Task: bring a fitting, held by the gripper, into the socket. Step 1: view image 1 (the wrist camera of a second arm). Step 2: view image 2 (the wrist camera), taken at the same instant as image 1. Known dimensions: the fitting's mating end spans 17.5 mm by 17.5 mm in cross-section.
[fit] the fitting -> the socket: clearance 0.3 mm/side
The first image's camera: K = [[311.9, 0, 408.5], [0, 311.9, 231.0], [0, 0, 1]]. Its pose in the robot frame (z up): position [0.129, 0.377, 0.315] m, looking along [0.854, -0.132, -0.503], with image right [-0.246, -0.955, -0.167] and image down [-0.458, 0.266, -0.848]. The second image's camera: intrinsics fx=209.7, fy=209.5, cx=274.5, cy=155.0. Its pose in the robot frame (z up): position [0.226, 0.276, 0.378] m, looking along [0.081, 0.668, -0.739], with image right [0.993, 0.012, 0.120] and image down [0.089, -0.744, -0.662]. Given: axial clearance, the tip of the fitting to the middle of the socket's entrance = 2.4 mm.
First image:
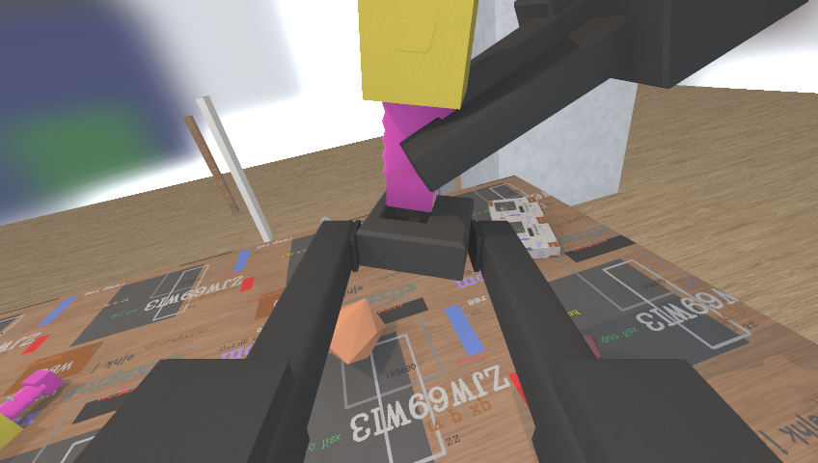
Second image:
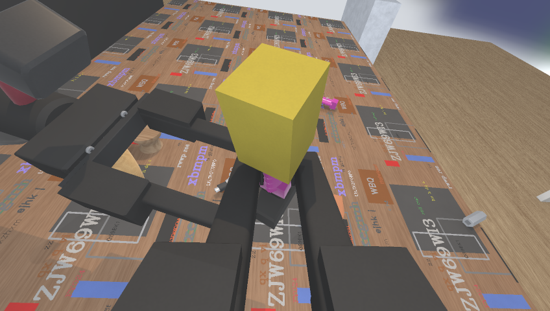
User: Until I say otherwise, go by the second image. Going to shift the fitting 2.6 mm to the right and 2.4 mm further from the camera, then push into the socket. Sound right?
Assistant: Not yet. That move goes the wrong way. Swing the fitting's rear end 3° to the right and 3° further from the camera, pivoting on its tip. Turn it 2° clockwise, as seen from its rear end. Shift the fitting 2.6 mm to the left and 2.4 mm further from the camera. Then guide it straight in.
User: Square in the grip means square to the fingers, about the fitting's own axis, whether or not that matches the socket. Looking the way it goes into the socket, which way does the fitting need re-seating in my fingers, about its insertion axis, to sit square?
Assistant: Counterclockwise
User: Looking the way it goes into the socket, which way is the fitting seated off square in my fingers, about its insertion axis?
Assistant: Clockwise
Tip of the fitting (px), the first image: (413, 198)
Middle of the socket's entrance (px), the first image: (409, 207)
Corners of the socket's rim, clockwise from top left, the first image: (394, 195), (435, 199), (426, 222), (380, 216)
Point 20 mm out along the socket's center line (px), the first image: (407, 159)
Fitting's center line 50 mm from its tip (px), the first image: (420, 57)
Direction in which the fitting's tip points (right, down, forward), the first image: [-0.04, 0.81, 0.59]
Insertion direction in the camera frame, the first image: [0.03, 0.83, 0.56]
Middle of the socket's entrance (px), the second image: (274, 180)
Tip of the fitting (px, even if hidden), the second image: (278, 182)
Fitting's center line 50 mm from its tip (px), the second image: (277, 136)
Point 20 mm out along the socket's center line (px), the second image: (275, 164)
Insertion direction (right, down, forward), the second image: [-0.02, 0.58, 0.82]
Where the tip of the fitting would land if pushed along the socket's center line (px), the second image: (278, 184)
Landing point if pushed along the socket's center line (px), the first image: (413, 203)
